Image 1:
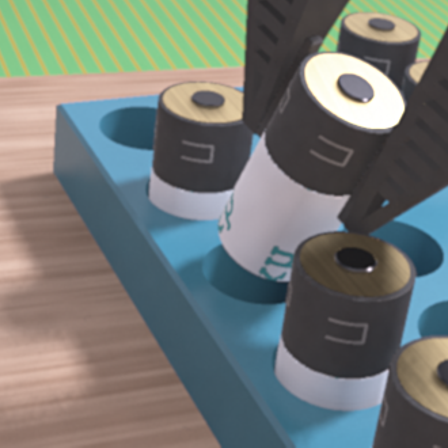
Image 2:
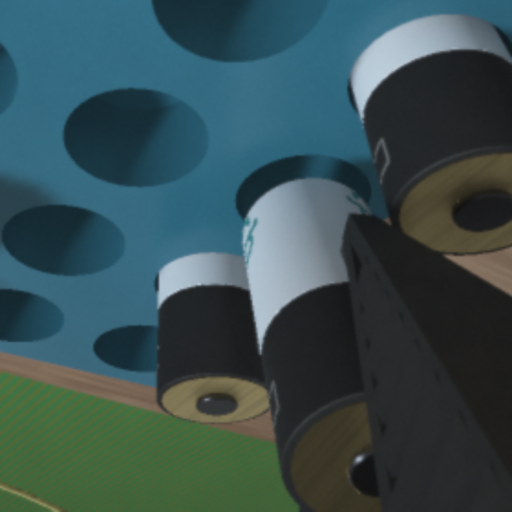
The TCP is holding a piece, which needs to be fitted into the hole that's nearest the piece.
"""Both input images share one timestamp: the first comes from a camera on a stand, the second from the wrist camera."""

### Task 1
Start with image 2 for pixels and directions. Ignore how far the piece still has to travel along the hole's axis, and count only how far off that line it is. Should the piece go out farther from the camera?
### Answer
Yes
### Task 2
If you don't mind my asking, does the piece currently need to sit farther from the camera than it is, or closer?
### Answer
farther
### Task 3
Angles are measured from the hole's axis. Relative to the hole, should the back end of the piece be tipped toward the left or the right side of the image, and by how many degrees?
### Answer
Toward the left side, 5 degrees
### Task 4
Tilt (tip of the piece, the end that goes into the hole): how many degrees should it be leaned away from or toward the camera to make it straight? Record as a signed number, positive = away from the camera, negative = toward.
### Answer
-19°
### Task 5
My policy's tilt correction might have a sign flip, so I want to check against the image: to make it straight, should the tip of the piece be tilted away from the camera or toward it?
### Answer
The tip should be tilted toward the camera.
